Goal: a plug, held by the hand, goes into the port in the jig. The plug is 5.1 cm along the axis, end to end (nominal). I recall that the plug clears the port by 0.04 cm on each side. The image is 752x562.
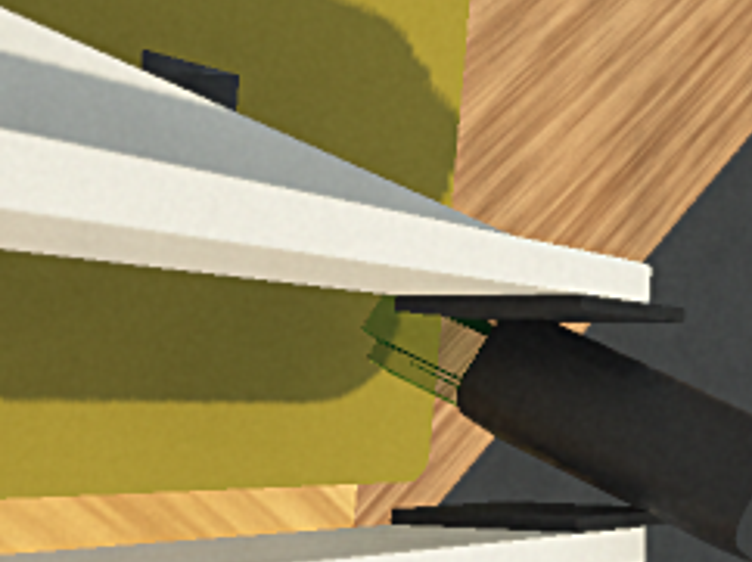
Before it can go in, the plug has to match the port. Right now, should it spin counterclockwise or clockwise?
counterclockwise

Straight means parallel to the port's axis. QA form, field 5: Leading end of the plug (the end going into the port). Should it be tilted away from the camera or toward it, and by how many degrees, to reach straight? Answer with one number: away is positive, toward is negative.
-2.1°

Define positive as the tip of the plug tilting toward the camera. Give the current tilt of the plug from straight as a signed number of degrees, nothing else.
-2.1

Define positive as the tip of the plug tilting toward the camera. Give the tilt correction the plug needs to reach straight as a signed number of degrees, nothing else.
2.1

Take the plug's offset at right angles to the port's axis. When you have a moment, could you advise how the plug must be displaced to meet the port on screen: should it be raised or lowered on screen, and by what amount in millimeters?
Raised, 21.8 mm

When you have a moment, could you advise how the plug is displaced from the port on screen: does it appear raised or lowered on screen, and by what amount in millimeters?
Lowered, 21.8 mm

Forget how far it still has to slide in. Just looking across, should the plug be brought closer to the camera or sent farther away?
closer

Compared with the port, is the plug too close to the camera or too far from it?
Too far

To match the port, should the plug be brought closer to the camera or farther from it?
Closer

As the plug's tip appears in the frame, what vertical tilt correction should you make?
Tip tilted down

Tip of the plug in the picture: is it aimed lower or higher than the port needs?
higher
